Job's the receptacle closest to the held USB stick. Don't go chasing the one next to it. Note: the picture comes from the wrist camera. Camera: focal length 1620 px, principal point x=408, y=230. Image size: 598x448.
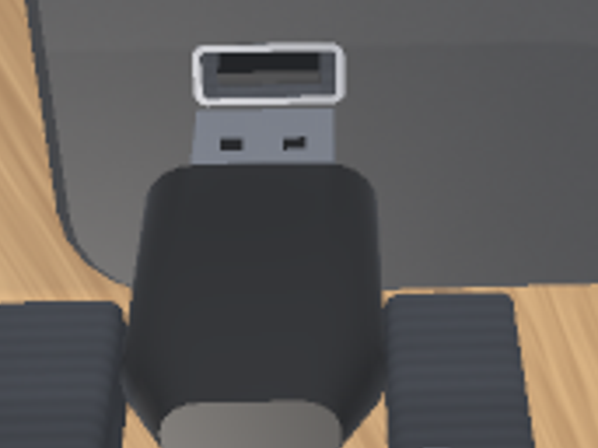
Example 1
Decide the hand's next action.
It's lined up and straight, so push it straight in.

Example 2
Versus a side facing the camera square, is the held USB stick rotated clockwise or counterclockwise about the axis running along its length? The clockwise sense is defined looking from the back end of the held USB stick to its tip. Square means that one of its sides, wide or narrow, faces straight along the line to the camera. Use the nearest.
counterclockwise
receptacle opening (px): x=268, y=74
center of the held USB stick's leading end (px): x=266, y=129
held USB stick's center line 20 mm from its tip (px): x=259, y=269
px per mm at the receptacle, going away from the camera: 9.3
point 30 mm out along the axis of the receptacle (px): x=262, y=275
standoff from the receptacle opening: 9.4 mm
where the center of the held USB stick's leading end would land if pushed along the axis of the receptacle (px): x=268, y=74
